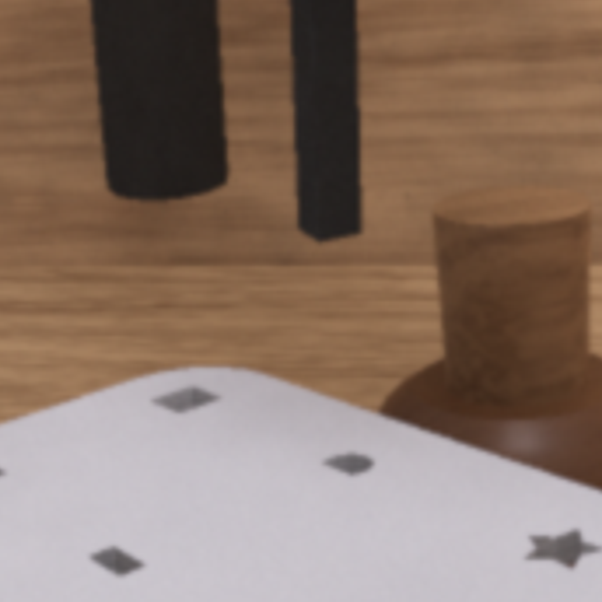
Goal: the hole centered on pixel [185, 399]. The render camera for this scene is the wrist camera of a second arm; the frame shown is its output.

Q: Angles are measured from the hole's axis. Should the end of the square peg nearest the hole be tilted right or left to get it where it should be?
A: right
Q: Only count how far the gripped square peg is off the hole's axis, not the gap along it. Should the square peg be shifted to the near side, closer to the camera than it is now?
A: Yes
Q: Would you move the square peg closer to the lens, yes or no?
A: Yes
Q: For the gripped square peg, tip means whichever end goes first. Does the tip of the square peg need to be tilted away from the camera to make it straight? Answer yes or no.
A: no
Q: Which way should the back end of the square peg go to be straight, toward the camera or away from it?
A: Away from the camera, by 5°.
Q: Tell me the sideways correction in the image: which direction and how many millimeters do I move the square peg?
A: Left, 22.1 mm
